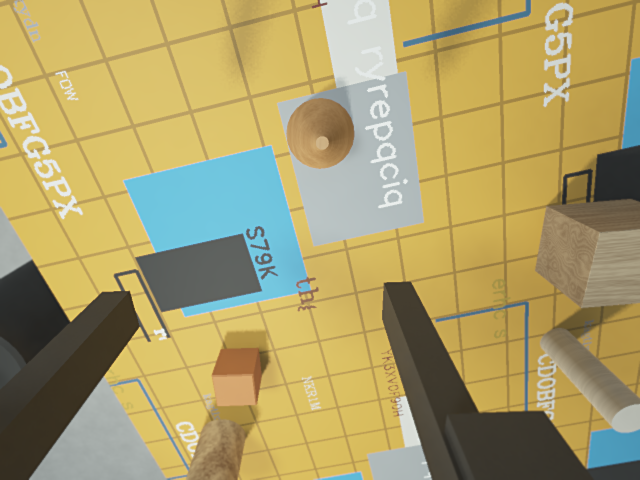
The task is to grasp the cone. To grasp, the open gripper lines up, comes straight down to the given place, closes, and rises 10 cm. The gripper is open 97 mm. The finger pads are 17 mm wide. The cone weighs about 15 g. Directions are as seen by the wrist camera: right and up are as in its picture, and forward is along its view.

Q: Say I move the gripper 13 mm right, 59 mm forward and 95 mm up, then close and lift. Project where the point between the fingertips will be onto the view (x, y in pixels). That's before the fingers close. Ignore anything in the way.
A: (300, 115)

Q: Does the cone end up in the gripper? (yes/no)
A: no

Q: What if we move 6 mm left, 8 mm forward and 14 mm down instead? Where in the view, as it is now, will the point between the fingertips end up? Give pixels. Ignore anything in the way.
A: (249, 333)

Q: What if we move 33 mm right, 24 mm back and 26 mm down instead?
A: (346, 395)
